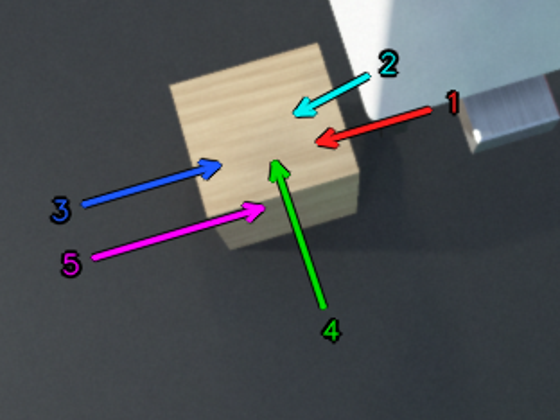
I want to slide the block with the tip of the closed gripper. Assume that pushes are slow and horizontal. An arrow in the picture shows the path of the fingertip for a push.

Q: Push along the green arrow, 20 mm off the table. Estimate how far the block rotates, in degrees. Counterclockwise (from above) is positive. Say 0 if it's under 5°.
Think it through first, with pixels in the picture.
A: The push goes from (323, 306) to (275, 163).
In the picture, it goes mostly up.
The center of mass is at (270, 154).
The push's line passes through the center of mass.
Pushing up, through the center of mass, slides it with almost no turn.
Answer: 0
